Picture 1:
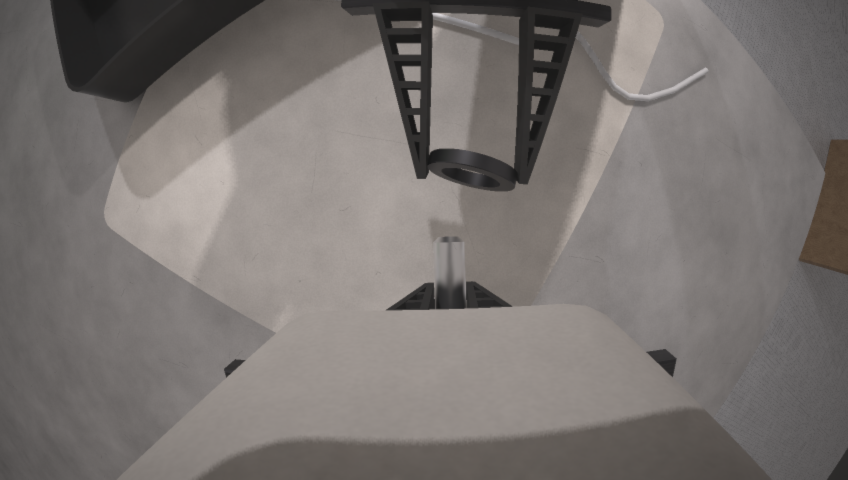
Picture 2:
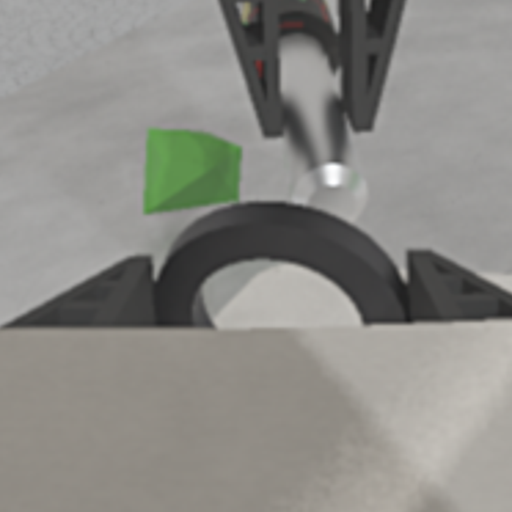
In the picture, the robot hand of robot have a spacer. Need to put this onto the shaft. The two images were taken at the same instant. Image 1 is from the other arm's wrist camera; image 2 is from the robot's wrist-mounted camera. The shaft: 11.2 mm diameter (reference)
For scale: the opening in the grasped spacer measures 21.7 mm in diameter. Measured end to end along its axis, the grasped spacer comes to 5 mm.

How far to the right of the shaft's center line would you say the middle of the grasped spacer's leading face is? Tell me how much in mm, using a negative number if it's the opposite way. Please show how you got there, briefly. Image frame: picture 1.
Leading end at (470, 178), shaft at (448, 236)
Gap along the axis ≈ 20.8 mm
Pushed straight on, it lands at (473, 235)
Its miss has a component of 24.7 px to the right
Scale that way ≈ 2.82 px/mm
Offset = 24.7 / 2.82 = 8.8 mm
Answer: 8.8
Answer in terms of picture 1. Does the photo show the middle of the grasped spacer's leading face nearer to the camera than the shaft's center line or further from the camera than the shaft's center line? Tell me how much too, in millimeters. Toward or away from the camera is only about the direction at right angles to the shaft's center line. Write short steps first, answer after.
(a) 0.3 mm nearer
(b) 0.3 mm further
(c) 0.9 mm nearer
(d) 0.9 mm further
Picture 1: leading end at (470, 178), shaft at (448, 236)
Picture 2: leading end at (284, 303), shaft at (331, 205)
Let g be the gap along the axis, d the offset away from picture 1's camera, and s the offset to the right in picture 1
s ≈ 8.7 mm
In picture 1 it looks 20.8 mm out along the axis: 1.0 g - 0.02 d = 20.8
In picture 2 it looks 10.8 mm out along the axis: 0.56 g + 0.81 d - 0.18 s = 10.8
Solving: g = 20.8 mm, d = 0.9 mm
Answer: d
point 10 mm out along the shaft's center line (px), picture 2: (341, 244)
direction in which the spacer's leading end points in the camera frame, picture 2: [0.22, -0.53, 0.82]
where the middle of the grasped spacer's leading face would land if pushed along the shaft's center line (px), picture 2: (271, 213)
